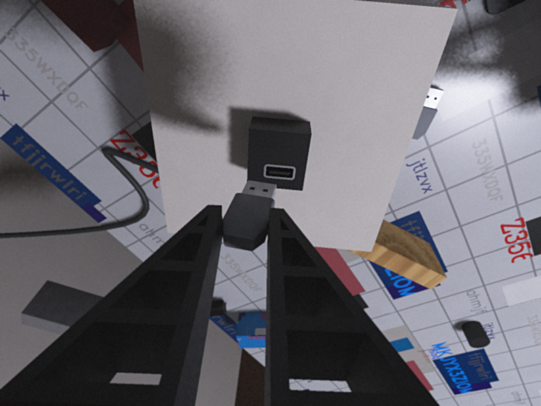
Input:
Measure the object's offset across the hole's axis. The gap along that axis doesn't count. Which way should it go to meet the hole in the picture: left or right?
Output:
Right

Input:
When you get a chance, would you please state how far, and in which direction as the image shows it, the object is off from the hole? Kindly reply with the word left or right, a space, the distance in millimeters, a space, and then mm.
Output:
left 7 mm

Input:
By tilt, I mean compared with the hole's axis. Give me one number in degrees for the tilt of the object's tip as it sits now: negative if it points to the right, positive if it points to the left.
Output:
-8°

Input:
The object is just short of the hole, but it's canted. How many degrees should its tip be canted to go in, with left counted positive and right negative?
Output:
+8°

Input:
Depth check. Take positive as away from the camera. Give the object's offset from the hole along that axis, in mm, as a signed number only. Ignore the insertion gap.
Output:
-4

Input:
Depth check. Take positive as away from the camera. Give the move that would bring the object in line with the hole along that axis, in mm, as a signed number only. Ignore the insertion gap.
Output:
+4
